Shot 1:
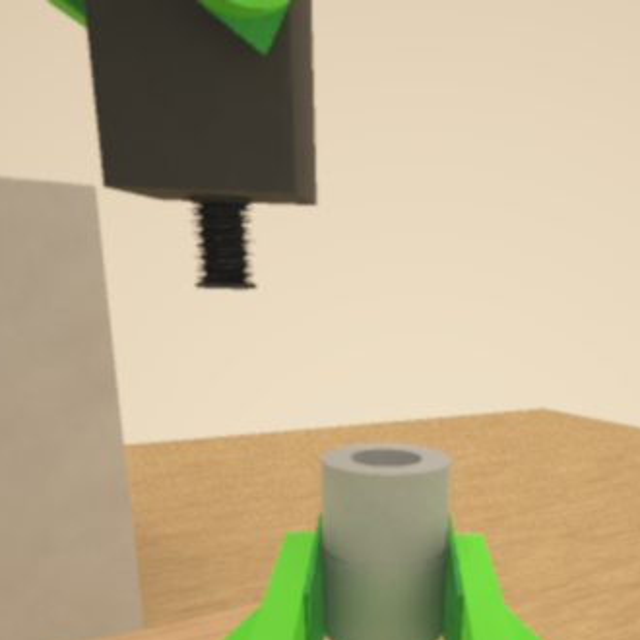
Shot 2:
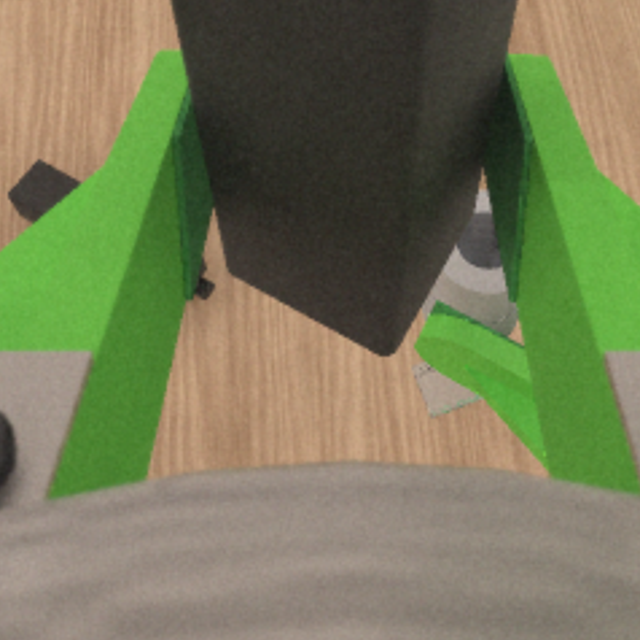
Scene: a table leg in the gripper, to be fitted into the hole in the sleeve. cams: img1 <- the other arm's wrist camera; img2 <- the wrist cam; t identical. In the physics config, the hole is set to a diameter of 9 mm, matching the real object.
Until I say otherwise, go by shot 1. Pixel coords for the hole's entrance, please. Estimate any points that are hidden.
x=386, y=457

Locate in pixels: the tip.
x=226, y=288

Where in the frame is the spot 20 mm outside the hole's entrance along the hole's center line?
x=388, y=286

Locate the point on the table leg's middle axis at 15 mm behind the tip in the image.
x=218, y=154

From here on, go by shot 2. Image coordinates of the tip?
x=352, y=273

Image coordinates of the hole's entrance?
x=487, y=240

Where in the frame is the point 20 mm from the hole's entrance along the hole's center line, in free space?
x=504, y=172

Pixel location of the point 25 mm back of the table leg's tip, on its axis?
x=353, y=172

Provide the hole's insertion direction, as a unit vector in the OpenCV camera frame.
[-0.05, 0.55, 0.83]

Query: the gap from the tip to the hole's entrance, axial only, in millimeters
18.8

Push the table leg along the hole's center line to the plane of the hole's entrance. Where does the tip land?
x=352, y=329

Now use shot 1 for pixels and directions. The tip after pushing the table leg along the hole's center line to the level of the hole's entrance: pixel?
x=235, y=434

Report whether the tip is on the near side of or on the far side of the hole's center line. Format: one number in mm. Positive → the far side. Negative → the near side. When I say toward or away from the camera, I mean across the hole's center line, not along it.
13.2

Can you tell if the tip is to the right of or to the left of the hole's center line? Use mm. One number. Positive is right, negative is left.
-19.4

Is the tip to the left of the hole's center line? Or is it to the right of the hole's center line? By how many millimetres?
19.4 mm left
